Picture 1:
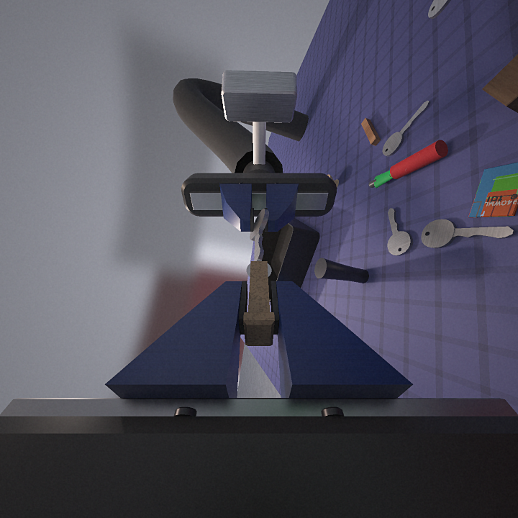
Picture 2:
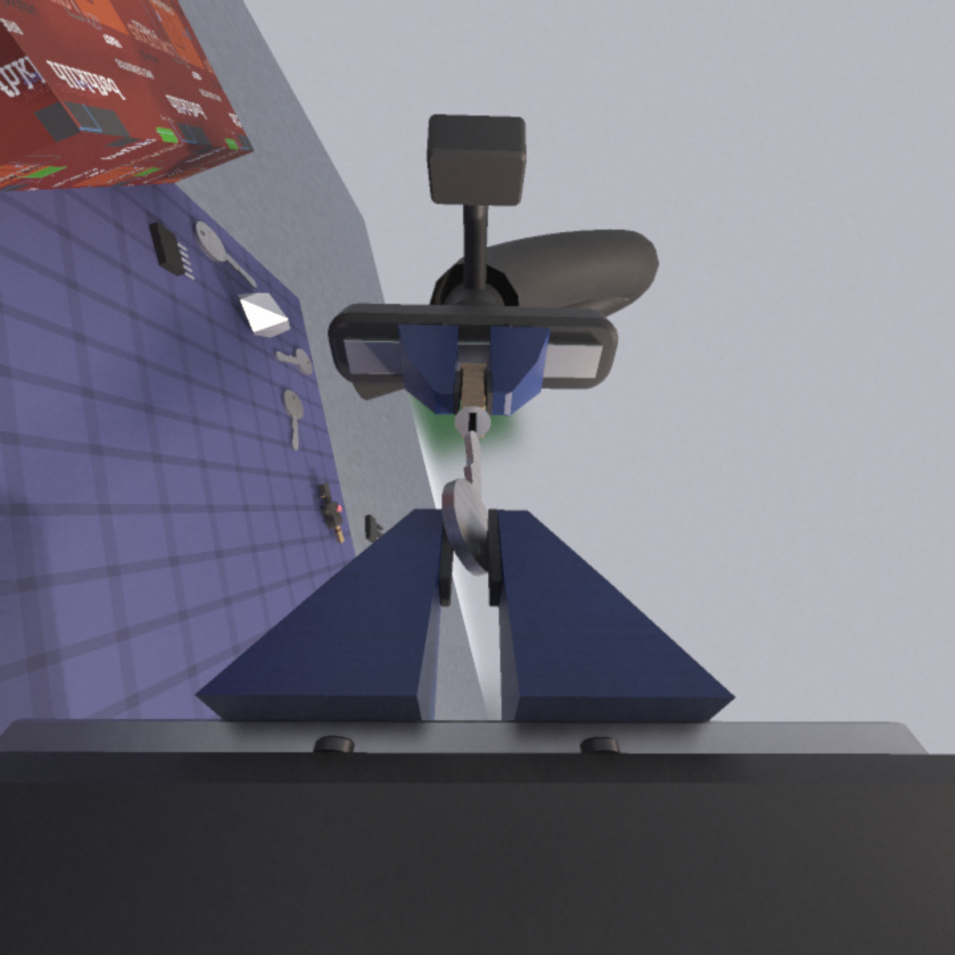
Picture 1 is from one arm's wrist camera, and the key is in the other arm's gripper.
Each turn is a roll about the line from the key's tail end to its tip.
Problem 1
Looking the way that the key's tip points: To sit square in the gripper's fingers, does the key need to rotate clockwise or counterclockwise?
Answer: Clockwise
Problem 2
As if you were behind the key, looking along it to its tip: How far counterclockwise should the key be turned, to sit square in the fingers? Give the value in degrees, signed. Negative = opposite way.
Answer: -27.7
